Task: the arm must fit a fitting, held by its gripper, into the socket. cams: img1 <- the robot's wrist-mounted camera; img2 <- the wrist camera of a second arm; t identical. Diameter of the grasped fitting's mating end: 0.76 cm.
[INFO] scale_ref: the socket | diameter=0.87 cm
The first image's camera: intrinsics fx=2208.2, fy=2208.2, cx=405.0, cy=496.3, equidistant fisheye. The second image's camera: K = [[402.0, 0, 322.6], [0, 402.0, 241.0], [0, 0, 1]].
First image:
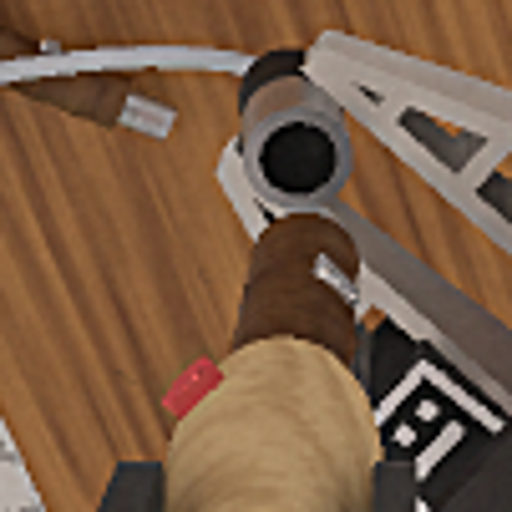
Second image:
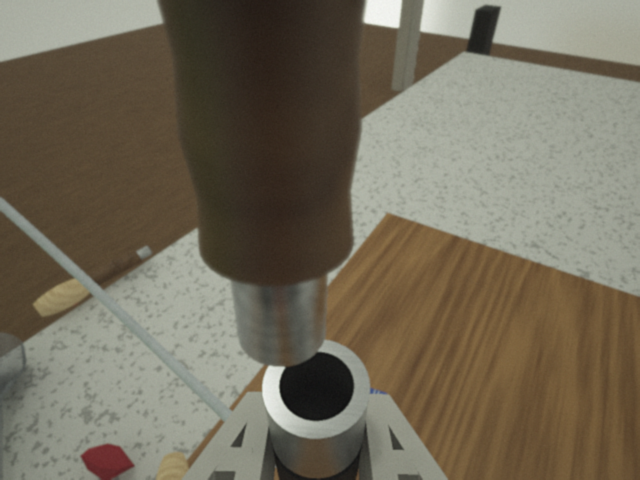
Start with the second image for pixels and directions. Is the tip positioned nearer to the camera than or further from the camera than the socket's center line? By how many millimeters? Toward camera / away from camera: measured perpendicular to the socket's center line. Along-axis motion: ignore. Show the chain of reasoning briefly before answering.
The second image: tip at (282, 333), socket at (316, 383)
The first image: tip at (308, 237), socket at (298, 159)
Let g be the gap along the axis, d the offset away from the second image's camera, and s the offset to the right in the second image
s ≈ -3.1 mm
In the second image it looks 4.2 mm out along the axis: 0.5 g + 0.87 d + 0.05 s = 4.2
In the first image it looks 8.4 mm out along the axis: 0.35 g - 0.62 d - 0.7 s = 8.4
Solving: g = 13.2 mm, d = -2.6 mm
Answer: 2.6 mm nearer
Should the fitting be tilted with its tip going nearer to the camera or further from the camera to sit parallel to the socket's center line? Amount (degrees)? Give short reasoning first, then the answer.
If it were straight, the fitting would be seen about 37° from end-on
It's seen about 44° from end-on
Its tail end leans 44 - 37 = 7° further from the camera, so its tip points nearer to the camera
Answer: 7° further
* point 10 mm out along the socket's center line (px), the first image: (302, 190)
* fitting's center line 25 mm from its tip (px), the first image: (297, 312)
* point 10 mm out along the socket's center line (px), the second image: (315, 330)
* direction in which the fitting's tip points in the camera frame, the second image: [-0.02, 0.84, 0.55]
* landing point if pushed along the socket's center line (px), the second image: (290, 408)
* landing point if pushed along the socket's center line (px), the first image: (302, 192)
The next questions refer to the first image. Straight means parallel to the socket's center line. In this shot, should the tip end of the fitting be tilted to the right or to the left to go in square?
It should be tilted to the left.
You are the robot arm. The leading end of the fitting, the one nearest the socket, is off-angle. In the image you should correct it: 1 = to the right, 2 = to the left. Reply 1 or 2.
2
